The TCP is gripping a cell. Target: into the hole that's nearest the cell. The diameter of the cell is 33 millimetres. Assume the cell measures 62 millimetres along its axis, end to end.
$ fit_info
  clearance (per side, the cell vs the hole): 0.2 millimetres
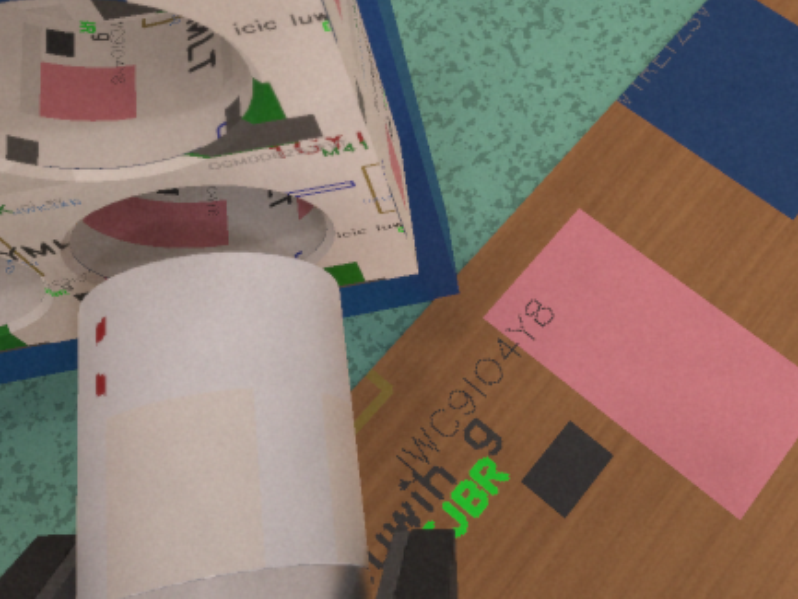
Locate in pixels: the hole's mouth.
(203, 246)

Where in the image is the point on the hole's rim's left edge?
(70, 256)

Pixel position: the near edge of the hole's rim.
(200, 189)

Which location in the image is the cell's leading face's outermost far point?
(215, 345)

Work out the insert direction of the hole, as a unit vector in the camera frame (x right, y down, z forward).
[-0.20, -0.87, 0.45]

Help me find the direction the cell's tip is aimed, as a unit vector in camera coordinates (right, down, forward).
[-0.20, -0.87, 0.45]

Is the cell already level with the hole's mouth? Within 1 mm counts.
No

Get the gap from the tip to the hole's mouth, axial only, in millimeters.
8

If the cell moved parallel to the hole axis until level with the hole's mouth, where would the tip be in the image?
(211, 246)

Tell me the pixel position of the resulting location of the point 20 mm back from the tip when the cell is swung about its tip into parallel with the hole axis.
(221, 449)

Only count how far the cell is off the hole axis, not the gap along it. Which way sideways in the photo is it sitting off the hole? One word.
right

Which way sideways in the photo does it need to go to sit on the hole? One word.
left

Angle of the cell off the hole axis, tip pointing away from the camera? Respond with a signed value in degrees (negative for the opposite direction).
0

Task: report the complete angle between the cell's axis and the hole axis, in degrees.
0
